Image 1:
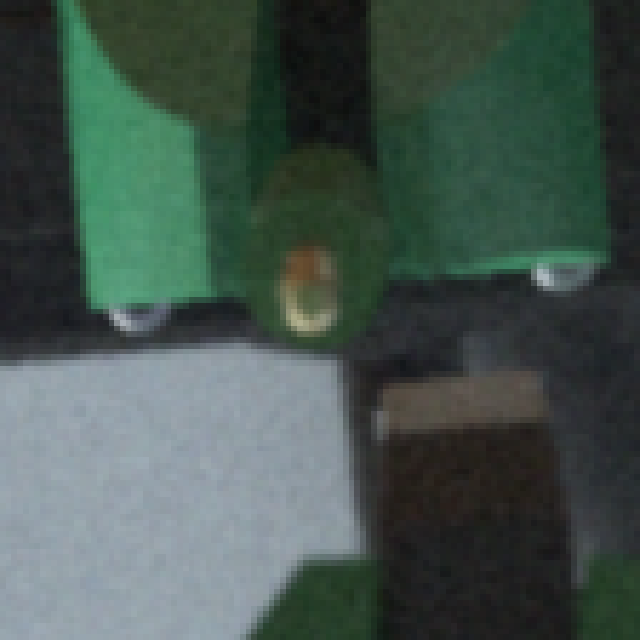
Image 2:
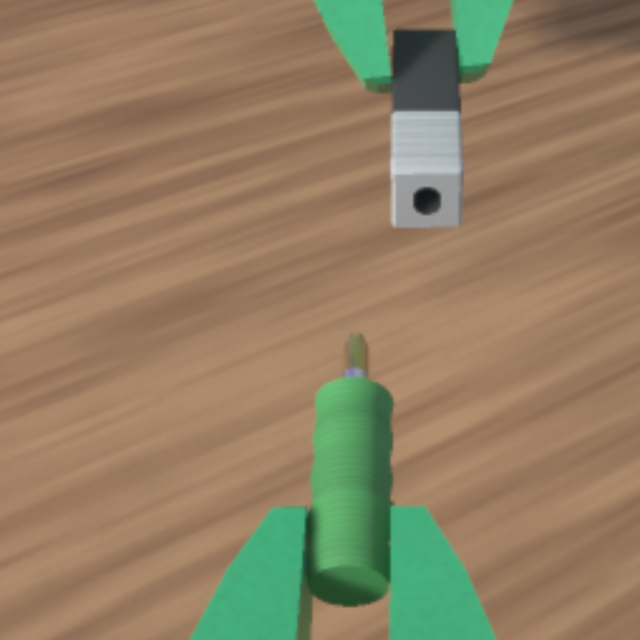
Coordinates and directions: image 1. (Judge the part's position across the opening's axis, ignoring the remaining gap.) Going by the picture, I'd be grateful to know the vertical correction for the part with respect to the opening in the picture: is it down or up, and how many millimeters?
Down, 5.3 mm
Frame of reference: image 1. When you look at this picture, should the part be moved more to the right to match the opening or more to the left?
right
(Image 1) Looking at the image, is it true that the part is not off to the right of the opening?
Yes
